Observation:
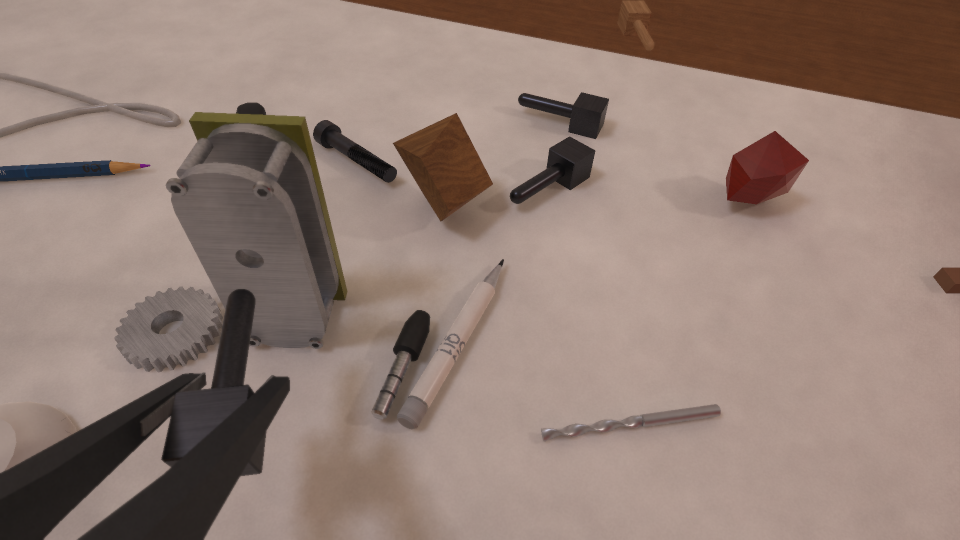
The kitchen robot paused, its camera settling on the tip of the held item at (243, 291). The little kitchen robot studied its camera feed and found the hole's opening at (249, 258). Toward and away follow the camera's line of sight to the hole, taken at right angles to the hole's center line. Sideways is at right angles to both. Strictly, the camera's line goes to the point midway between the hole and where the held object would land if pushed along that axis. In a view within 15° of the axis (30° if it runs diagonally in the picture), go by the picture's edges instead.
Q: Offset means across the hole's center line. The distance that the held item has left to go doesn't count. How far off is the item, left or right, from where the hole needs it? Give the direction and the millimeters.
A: 2.3 mm right

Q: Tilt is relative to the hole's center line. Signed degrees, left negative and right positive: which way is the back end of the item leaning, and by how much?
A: +11.0°

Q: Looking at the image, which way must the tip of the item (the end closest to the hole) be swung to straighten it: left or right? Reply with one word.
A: right

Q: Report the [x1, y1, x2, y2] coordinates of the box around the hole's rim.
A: [235, 249, 263, 268]

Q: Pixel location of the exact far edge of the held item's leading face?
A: (241, 294)

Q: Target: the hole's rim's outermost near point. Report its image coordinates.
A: (253, 250)

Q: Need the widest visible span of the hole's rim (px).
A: 30

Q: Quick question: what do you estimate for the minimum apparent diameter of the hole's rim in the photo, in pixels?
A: 17

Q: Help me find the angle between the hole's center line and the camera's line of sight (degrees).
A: 51.2

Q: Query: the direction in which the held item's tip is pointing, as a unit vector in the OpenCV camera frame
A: [-0.14, -0.79, 0.59]

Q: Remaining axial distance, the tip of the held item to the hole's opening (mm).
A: 14.8 mm

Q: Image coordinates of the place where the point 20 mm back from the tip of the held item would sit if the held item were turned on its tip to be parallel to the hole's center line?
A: (221, 339)

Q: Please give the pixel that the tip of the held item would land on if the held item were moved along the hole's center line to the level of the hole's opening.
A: (256, 259)

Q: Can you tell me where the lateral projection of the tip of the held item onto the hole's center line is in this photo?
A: (235, 290)
